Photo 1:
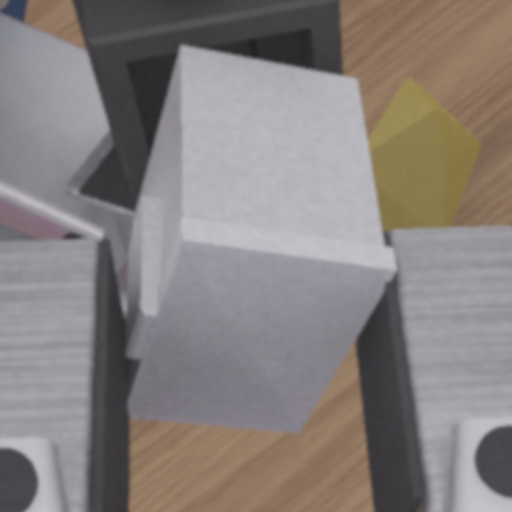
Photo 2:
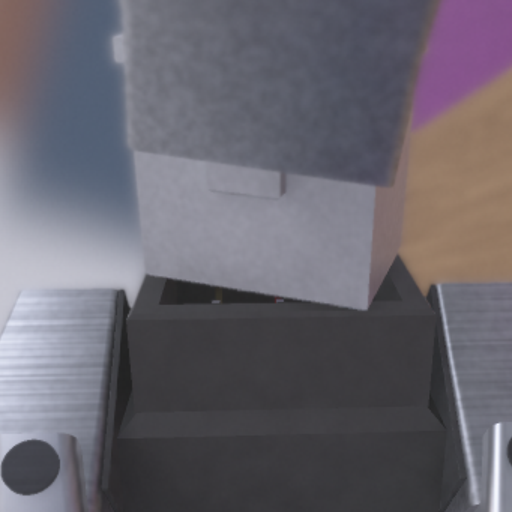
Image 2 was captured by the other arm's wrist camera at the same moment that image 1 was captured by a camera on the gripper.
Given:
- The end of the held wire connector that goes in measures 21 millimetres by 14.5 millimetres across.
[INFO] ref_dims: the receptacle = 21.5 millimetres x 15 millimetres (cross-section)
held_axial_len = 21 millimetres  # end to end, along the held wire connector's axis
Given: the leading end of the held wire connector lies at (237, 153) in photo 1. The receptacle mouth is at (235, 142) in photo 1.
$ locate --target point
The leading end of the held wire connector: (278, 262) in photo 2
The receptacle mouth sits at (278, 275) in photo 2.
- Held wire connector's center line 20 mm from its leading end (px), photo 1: (248, 342)
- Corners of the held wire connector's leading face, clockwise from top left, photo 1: (180, 42), (356, 76), (282, 241), (132, 220)
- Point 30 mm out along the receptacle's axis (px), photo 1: (299, 435)
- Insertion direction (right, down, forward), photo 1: [-0.18, -0.78, 0.60]
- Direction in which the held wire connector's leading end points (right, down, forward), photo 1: [-0.07, -0.80, 0.60]
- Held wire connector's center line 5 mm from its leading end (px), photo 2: (278, 212)
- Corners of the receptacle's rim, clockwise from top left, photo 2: (174, 253), (377, 251), (402, 300), (158, 304)
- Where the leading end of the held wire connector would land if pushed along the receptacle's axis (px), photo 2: (278, 275)
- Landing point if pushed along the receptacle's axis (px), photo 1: (235, 142)

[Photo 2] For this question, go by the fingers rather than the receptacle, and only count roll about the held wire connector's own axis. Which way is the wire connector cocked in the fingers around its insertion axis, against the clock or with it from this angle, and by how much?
With the clock, 15°

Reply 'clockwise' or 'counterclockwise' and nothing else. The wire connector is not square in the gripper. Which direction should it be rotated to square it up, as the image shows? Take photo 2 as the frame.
counterclockwise

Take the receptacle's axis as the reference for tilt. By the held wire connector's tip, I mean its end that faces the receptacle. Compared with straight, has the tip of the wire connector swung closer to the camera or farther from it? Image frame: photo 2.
farther

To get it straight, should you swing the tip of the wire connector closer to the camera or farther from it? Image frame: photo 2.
closer

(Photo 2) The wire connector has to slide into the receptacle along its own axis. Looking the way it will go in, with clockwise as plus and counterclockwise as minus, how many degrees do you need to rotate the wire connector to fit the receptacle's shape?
-21°

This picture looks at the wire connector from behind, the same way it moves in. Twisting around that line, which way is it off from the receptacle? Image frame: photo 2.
Clockwise.

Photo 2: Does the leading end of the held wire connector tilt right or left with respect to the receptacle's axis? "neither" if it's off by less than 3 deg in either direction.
neither
